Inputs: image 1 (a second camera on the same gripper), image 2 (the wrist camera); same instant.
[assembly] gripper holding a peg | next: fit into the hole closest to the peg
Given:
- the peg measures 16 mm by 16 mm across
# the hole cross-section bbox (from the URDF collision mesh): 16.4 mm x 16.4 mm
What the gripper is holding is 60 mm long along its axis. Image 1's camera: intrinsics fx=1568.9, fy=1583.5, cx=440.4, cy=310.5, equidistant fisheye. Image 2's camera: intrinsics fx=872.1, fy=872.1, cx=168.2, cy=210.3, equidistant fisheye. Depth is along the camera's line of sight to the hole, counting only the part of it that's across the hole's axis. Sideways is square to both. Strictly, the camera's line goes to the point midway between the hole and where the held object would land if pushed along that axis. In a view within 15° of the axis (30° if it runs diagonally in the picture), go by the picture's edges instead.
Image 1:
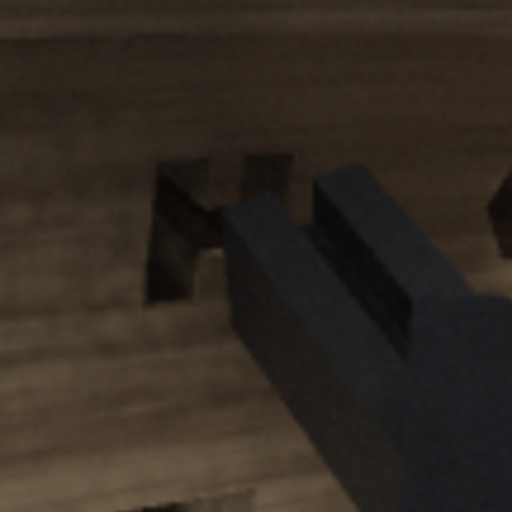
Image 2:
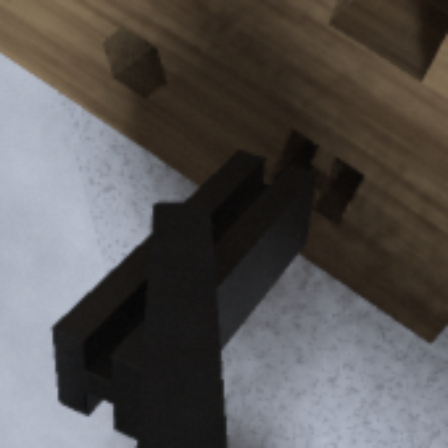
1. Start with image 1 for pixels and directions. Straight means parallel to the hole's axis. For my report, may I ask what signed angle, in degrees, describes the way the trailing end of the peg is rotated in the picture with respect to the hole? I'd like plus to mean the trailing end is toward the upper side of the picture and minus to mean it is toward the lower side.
-9°
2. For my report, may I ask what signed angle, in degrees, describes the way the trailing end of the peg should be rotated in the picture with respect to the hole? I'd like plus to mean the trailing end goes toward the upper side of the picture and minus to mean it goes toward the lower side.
+9°
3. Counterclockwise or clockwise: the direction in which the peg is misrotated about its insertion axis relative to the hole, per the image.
counterclockwise
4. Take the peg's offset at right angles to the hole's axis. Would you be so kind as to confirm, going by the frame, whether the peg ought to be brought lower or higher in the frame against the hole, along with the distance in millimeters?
Lower, 4 mm
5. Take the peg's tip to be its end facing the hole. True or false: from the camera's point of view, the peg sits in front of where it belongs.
False
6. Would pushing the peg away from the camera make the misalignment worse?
Yes
